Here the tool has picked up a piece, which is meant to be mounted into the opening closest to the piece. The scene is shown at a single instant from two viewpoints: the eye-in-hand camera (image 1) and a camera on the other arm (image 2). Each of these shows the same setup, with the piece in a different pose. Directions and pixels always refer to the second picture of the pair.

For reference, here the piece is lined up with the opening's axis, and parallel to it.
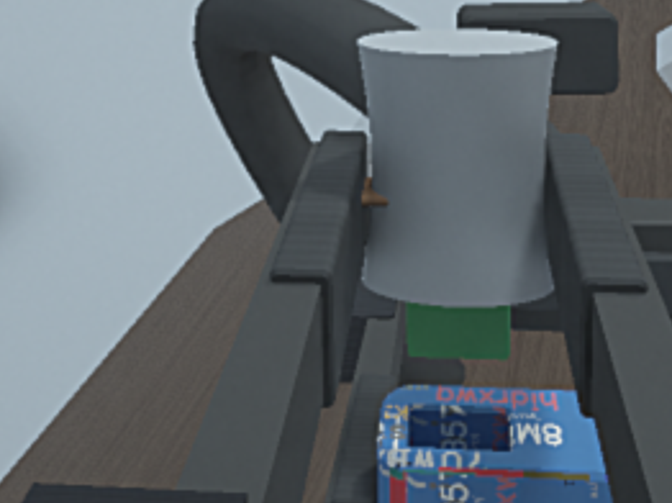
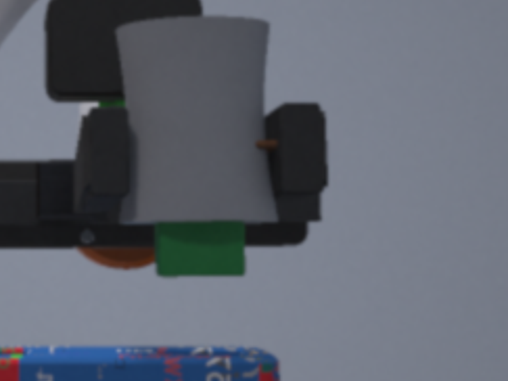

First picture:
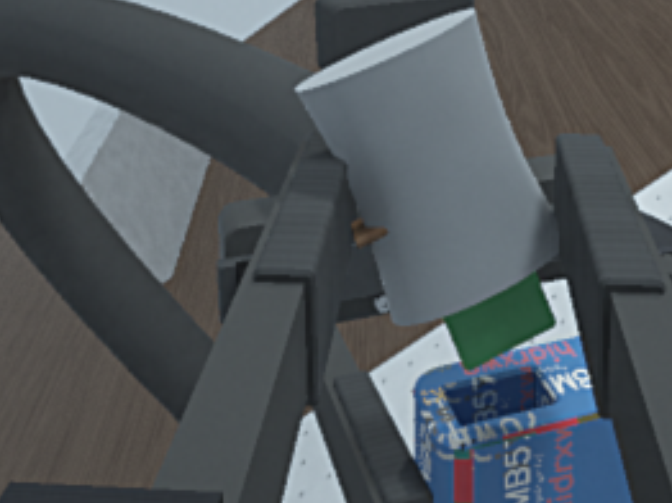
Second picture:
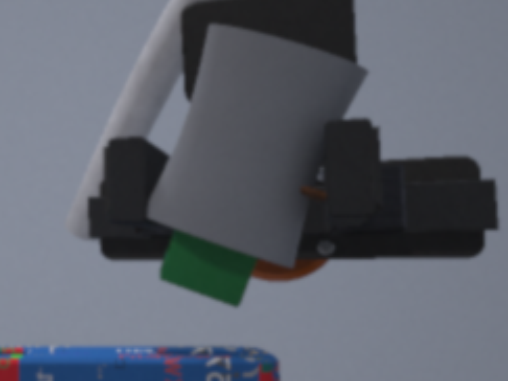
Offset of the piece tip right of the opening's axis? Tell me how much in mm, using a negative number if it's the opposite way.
-0.5

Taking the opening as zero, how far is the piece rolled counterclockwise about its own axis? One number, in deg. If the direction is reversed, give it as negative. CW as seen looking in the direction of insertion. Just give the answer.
-6

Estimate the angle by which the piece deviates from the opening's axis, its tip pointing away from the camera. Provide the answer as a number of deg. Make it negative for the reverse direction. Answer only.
+6

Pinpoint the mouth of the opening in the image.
(201, 351)

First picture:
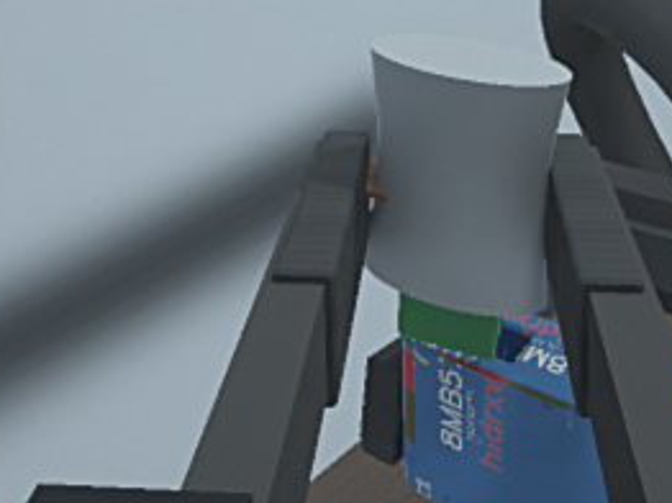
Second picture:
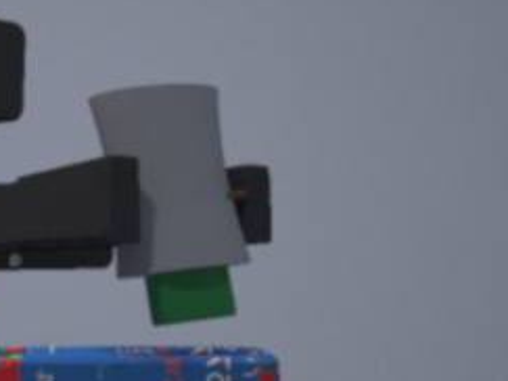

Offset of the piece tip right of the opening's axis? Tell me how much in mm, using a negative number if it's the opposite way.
-1.2

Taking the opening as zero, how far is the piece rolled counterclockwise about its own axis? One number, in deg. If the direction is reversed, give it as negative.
+16

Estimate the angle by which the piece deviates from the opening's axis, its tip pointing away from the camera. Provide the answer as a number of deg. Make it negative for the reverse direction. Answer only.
-4

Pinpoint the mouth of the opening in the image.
(201, 351)

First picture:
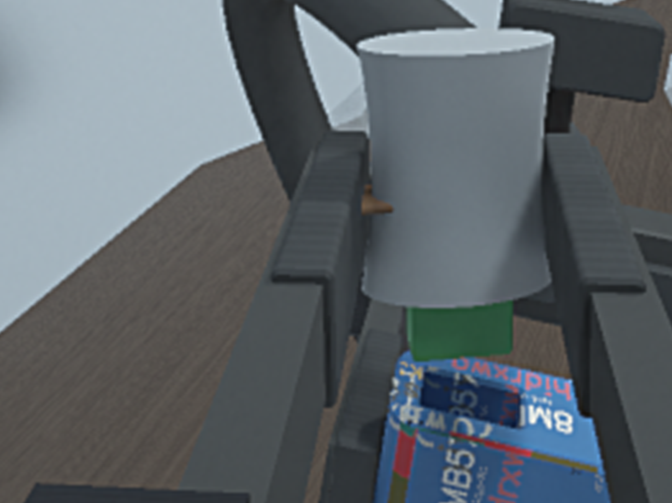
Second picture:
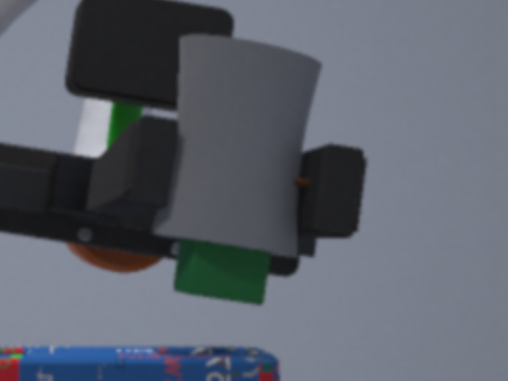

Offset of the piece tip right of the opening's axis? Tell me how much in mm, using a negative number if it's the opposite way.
+3.2

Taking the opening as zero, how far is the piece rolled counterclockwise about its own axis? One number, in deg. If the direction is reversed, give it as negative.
+14

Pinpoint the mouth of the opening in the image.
(201, 351)

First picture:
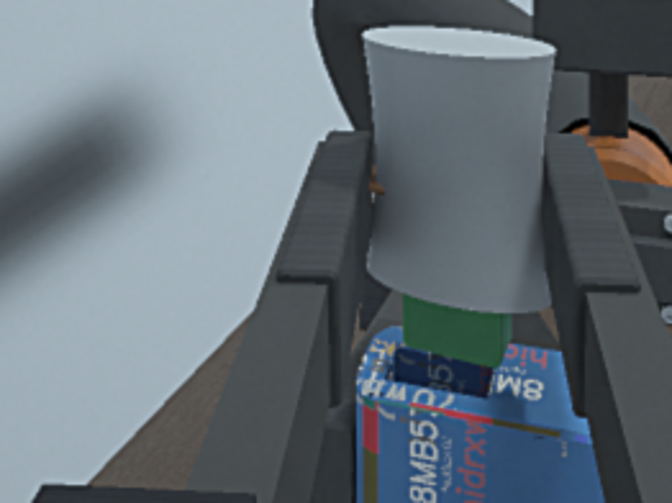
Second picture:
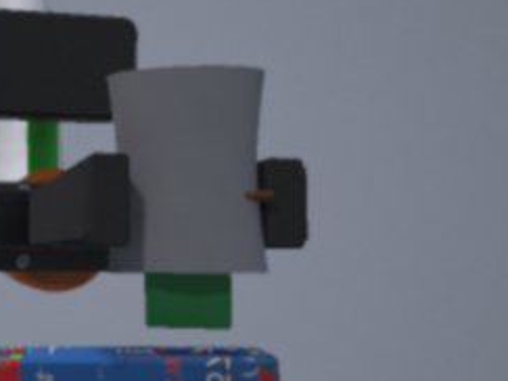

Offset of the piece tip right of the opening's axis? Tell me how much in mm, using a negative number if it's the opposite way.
-2.6

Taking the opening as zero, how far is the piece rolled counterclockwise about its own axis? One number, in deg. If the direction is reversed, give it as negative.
-7

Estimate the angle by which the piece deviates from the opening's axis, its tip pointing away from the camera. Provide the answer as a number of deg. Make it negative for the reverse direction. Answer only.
0

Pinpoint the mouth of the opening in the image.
(201, 351)

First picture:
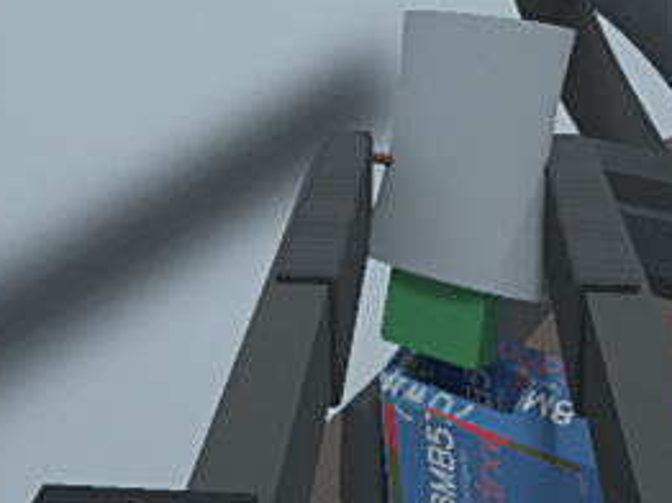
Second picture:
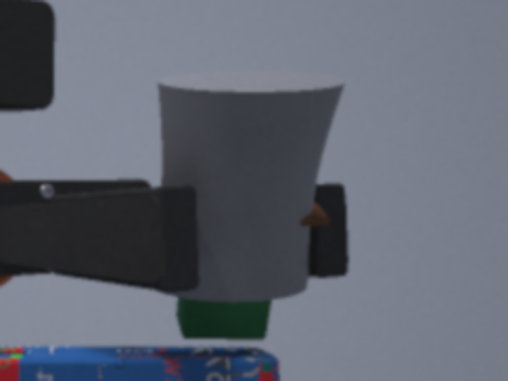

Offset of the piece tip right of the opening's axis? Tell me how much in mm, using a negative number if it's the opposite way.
+3.5

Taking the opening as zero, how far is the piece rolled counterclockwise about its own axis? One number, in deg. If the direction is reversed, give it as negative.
0

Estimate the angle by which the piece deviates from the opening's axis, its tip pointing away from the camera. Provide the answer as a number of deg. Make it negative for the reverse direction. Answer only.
+29

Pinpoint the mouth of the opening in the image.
(201, 351)
